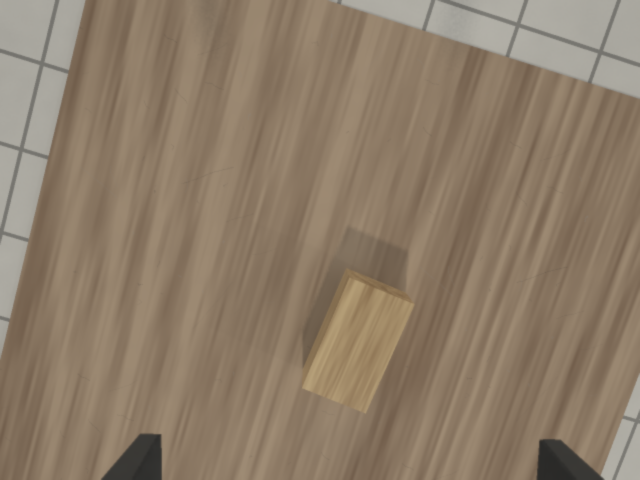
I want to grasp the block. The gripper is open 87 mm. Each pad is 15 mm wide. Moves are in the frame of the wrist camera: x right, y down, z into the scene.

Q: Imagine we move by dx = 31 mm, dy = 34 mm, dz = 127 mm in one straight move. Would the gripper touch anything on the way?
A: No

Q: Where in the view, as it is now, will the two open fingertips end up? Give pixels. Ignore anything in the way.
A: (307, 426) and (496, 429)

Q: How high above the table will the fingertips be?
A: 14 mm

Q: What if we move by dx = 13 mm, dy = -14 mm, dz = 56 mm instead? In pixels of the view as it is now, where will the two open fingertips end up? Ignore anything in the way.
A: (250, 352) and (511, 356)

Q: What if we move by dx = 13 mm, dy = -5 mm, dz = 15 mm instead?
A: (230, 419) and (565, 424)

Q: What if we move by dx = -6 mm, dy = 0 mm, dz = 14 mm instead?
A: (155, 441) and (494, 446)

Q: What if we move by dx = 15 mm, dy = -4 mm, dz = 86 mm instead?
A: (265, 363) and (490, 367)

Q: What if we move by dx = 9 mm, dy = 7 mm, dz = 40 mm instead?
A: (230, 434) and (515, 438)

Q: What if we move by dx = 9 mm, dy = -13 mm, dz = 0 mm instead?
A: (201, 407) and (575, 412)
